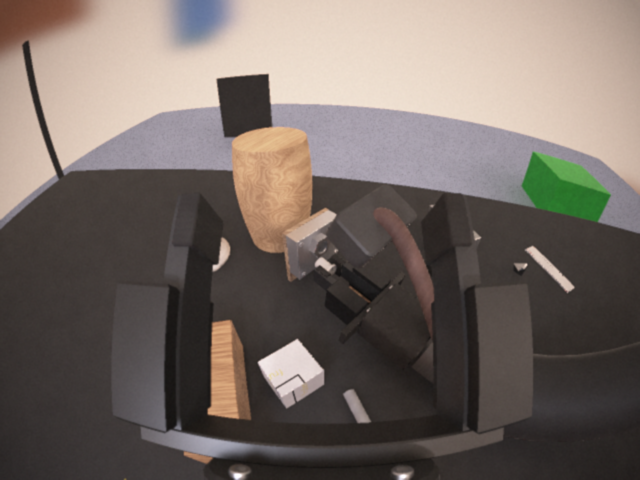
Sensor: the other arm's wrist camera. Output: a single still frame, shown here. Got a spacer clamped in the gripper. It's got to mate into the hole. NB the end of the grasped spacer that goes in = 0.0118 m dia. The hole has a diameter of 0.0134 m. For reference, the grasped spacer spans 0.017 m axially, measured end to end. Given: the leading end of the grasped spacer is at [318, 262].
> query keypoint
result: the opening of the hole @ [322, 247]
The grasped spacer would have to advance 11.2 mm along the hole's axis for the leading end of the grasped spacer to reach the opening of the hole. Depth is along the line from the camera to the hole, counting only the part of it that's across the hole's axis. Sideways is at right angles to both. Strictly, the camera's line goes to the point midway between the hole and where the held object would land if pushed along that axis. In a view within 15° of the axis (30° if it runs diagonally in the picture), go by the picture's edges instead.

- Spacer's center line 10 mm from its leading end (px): [326, 267]
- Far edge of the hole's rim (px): [325, 249]
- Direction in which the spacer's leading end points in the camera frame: [-0.72, -0.53, 0.44]
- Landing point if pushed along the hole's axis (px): [311, 257]
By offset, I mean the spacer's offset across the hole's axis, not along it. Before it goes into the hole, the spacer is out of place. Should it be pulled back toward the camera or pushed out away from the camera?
Pushed out
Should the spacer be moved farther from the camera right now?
Yes
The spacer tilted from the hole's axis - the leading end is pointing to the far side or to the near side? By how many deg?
6° to the near side
